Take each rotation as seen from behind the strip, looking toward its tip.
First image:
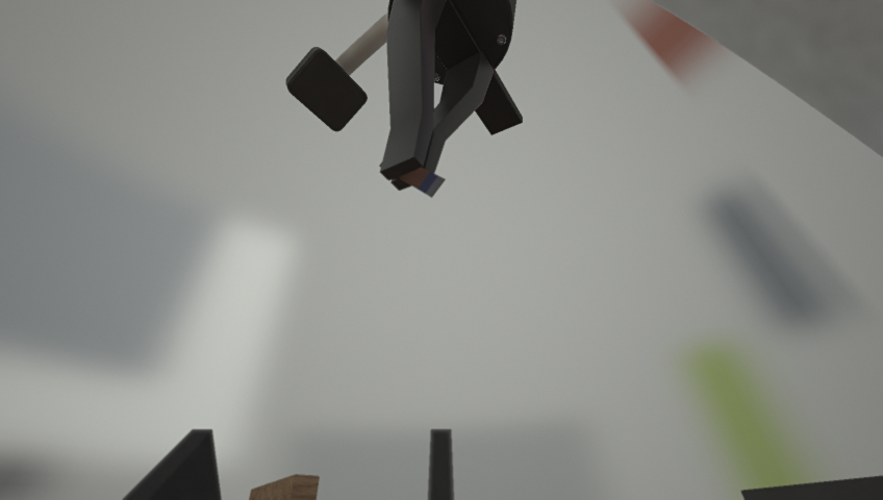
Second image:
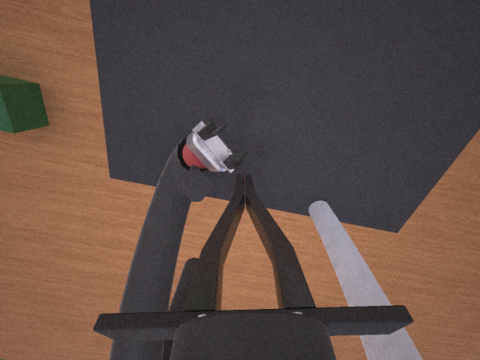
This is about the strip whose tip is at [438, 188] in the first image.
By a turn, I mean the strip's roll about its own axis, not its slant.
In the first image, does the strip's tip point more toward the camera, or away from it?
Toward

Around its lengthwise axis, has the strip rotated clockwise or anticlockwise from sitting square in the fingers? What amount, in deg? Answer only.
Clockwise, 5°
